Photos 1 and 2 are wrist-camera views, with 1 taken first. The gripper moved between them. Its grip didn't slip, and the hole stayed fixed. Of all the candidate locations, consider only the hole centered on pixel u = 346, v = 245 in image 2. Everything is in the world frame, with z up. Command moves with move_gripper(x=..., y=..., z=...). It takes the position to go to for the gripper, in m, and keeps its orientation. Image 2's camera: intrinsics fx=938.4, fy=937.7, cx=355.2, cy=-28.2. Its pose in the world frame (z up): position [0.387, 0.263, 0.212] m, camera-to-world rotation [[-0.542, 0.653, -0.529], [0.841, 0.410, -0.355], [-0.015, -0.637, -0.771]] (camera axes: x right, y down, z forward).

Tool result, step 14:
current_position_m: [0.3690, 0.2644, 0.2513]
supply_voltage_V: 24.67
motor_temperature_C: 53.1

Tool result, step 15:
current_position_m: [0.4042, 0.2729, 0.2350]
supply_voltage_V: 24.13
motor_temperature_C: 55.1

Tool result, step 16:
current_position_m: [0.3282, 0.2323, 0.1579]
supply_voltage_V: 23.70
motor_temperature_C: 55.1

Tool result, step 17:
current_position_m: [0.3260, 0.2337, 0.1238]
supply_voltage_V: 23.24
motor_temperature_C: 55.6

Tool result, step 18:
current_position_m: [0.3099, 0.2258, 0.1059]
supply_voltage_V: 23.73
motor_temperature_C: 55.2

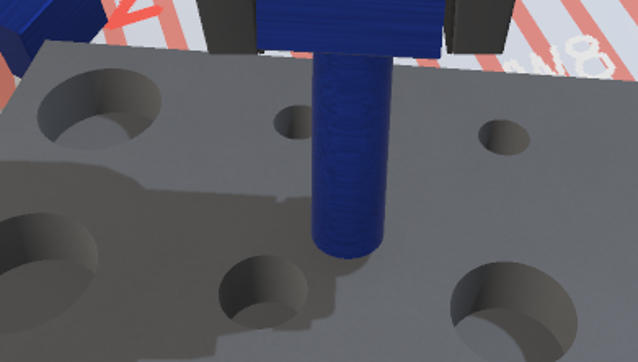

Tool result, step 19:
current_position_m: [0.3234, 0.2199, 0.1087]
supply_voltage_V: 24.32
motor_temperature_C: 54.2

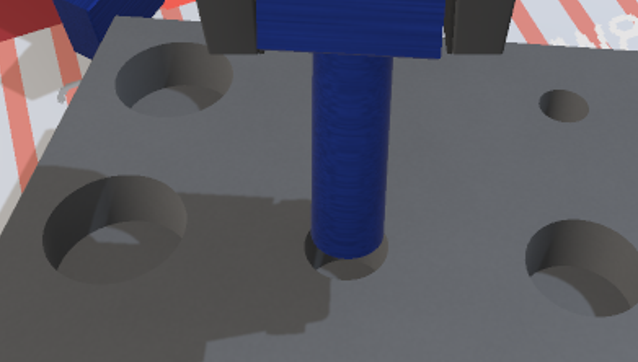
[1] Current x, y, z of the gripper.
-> [0.3234, 0.2199, 0.1087]

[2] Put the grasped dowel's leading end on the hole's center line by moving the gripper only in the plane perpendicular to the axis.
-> move_gripper(x=0.3235, y=0.2198, z=0.1087)
